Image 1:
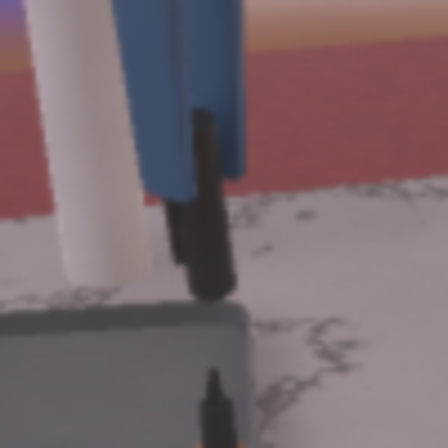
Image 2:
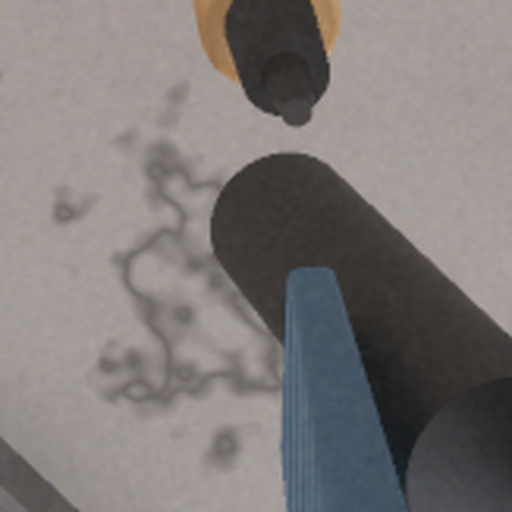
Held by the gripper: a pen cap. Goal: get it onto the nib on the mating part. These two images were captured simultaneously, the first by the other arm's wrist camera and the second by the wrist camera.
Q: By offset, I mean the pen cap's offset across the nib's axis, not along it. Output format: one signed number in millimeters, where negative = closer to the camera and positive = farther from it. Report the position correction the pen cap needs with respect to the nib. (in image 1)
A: -3
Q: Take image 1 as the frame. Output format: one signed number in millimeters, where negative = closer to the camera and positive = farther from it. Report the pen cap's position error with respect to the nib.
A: 3
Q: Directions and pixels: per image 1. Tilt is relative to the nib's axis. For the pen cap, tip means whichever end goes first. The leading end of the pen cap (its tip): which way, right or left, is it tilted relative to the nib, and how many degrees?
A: Right, 3°
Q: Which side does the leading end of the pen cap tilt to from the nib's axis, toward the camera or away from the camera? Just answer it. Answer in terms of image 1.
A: away
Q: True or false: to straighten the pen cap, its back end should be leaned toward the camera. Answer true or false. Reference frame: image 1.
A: false
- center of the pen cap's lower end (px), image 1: (213, 287)
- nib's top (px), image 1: (213, 370)
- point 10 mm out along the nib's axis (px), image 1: (209, 332)
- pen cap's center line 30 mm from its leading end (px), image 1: (195, 175)
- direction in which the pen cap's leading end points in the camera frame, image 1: [0.07, 0.73, 0.68]
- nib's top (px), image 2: (297, 112)
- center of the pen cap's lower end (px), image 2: (280, 221)
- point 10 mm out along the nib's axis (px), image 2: (311, 158)
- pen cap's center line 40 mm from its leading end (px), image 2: (480, 444)
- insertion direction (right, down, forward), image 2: [0.01, -0.45, 0.89]
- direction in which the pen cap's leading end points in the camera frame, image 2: [-0.18, -0.35, 0.92]
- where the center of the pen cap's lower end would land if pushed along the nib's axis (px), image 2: (255, 124)
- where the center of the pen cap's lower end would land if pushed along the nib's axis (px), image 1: (219, 363)
